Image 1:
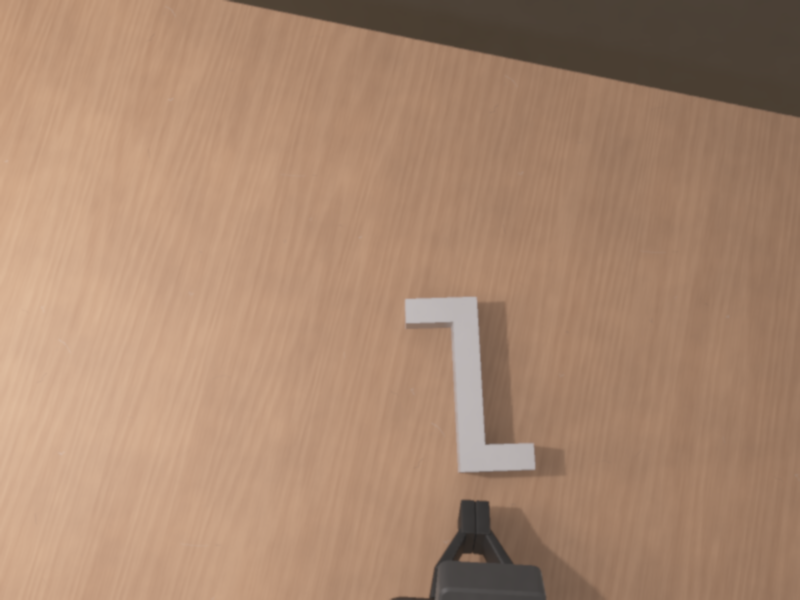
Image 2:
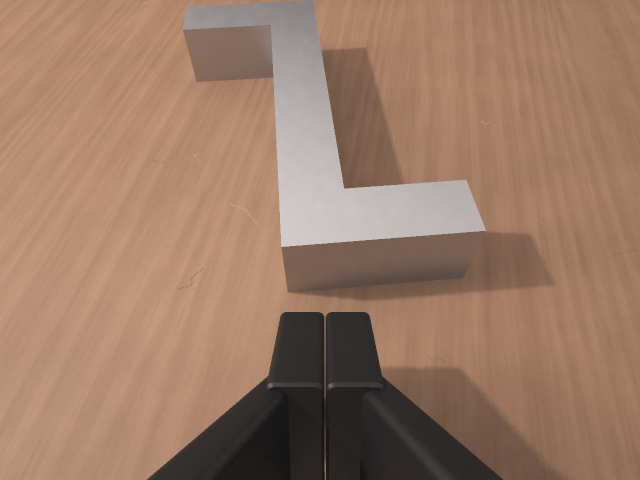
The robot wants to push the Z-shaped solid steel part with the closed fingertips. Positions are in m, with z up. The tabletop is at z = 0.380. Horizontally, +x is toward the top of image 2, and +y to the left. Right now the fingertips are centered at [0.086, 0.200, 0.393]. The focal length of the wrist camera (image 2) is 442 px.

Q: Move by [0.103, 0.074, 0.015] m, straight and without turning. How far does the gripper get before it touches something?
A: About 0.025 m

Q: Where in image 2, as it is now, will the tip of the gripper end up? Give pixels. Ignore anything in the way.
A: [100, 46]

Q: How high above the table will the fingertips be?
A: 0.028 m

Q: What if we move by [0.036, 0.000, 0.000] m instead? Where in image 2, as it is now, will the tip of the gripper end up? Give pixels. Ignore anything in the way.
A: [324, 233]
